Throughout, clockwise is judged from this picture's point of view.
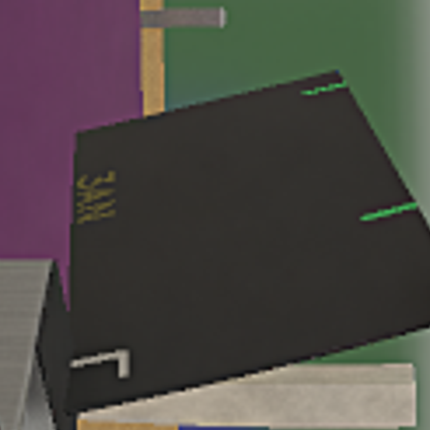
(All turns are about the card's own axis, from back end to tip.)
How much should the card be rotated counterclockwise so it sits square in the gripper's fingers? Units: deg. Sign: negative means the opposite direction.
-9
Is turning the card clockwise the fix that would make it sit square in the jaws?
yes
